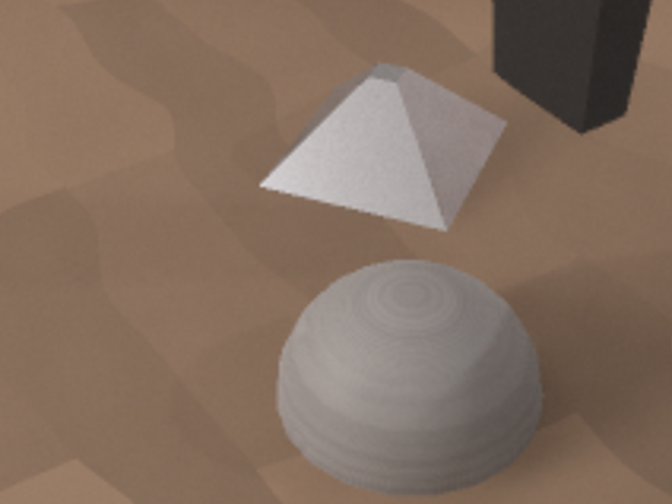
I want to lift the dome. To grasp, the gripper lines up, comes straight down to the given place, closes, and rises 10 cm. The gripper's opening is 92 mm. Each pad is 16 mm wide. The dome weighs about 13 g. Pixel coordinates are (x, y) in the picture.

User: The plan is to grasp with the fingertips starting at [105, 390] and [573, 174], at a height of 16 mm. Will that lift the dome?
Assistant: No
